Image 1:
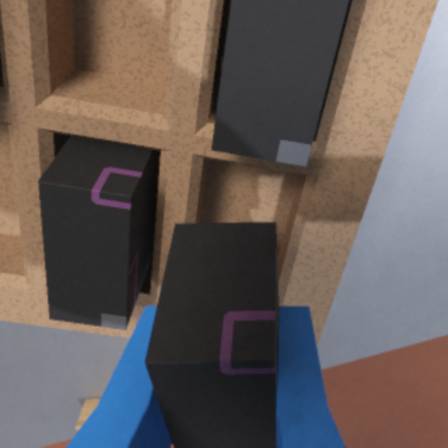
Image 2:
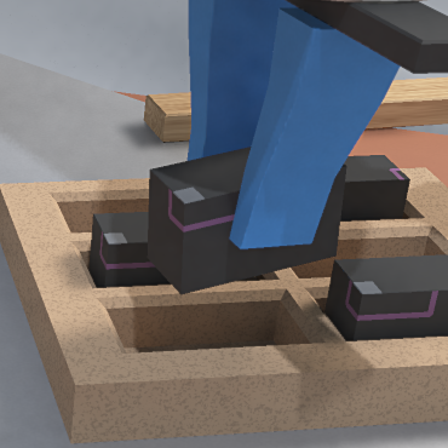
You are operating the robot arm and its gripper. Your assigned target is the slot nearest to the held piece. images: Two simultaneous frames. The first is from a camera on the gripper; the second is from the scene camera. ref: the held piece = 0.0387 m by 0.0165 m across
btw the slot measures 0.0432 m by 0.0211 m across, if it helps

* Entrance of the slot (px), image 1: (239, 249)
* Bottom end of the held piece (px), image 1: (234, 292)
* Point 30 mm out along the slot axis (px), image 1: (219, 382)
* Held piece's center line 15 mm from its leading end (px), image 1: (227, 373)
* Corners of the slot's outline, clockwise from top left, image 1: (201, 163), (306, 181), (270, 319), (183, 306)
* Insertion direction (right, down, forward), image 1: [0.02, -0.51, 0.86]
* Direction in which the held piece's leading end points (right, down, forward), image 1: [-0.02, -0.59, 0.81]
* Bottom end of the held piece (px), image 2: (241, 257)
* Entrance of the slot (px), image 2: (207, 319)
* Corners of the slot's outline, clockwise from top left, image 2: (106, 301), (281, 292), (313, 338), (128, 348)
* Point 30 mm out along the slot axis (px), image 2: (223, 203)
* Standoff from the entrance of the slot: 16.1 mm
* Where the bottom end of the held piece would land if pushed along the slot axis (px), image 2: (232, 318)
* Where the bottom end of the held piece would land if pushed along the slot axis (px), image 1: (243, 230)
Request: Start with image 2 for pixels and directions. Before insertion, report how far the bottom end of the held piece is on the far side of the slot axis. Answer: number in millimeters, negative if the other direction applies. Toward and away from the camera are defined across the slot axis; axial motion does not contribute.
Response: 2.1
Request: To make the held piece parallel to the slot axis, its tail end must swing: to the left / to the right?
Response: Right
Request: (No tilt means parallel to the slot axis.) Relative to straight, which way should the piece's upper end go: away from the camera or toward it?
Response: Its upper end should go away from the camera.
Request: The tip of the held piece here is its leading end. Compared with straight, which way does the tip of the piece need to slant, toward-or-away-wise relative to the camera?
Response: Toward the camera
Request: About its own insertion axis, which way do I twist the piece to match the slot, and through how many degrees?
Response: Clockwise, through 11 degrees.
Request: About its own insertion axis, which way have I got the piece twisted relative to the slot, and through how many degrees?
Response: Counterclockwise, through 11 degrees.
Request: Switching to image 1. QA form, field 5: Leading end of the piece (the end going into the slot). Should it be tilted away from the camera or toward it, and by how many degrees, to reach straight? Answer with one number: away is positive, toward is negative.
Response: 5°
